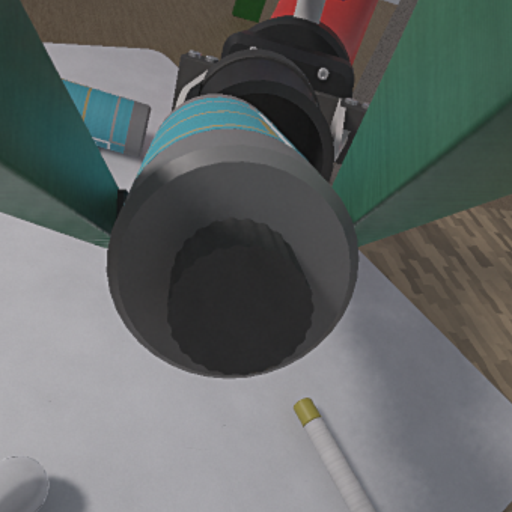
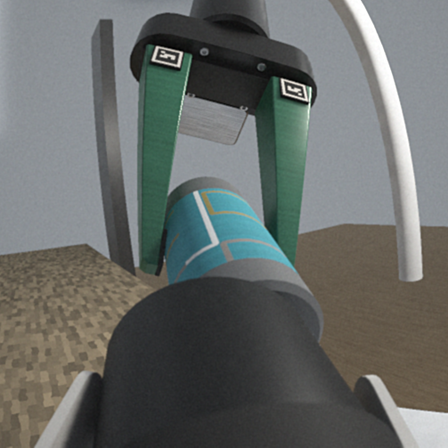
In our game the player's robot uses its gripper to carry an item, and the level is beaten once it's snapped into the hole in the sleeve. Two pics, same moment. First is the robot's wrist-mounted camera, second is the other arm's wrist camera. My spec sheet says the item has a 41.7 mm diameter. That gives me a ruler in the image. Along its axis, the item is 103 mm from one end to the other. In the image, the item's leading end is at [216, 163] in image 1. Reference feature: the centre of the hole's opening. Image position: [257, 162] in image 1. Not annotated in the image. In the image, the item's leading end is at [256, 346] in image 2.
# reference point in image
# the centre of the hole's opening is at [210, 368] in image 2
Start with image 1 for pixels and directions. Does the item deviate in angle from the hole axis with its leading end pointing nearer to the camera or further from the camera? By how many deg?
7° further

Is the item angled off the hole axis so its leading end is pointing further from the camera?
Yes

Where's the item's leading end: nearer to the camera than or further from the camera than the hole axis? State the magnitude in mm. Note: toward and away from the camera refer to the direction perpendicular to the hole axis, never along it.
2 mm nearer

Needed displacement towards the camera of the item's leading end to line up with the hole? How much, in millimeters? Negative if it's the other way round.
-2

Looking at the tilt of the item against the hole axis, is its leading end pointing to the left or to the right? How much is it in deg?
4° left

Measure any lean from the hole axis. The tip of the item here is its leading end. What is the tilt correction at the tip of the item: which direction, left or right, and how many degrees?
Right, 4°

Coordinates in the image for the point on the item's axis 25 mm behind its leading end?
[219, 182]

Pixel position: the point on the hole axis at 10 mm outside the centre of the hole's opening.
[258, 172]

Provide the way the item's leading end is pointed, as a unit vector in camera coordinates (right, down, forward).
[-0.07, -0.46, 0.89]

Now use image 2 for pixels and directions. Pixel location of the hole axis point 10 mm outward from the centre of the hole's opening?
[205, 346]

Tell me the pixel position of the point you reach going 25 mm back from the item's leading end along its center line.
[235, 296]

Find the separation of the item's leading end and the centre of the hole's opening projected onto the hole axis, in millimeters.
9

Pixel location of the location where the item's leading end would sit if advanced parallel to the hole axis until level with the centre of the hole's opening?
[264, 366]

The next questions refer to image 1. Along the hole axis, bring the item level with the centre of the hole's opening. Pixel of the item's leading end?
[217, 154]
